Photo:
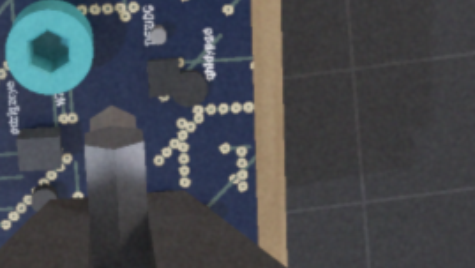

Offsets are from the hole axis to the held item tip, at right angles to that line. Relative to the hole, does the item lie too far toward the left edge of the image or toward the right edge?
It lies too far toward the right edge.
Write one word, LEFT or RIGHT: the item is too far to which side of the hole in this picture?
RIGHT
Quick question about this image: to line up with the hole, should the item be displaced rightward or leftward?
It should be displaced leftward.
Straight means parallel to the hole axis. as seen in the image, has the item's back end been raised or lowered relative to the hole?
it's been lowered.
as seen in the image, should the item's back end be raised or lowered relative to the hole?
it should be raised.
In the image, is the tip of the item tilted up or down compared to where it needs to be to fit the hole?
up
